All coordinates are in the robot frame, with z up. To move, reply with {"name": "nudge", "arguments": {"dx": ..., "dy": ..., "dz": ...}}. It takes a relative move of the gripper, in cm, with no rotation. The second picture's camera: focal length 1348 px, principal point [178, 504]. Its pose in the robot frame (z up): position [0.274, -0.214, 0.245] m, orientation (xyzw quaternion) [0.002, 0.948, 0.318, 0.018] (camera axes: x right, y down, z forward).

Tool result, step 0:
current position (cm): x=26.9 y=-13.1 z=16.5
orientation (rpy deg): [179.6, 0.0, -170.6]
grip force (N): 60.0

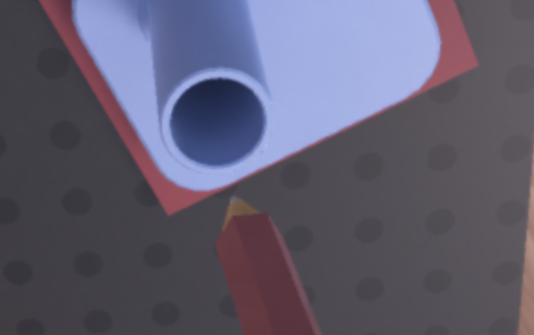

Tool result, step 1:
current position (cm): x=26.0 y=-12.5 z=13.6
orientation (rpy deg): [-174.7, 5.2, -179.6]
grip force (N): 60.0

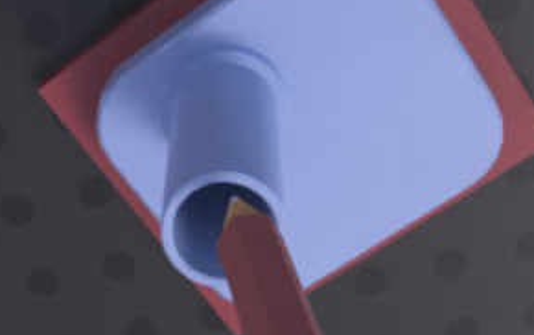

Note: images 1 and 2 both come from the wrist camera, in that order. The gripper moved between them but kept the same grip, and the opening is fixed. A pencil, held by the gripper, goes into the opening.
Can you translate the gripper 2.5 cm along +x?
{"name": "nudge", "arguments": {"dx": 2.5, "dy": 0.0, "dz": 0.0}}

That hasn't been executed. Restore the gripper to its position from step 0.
{"name": "nudge", "arguments": {"dx": 0.9, "dy": -0.6, "dz": 2.9}}
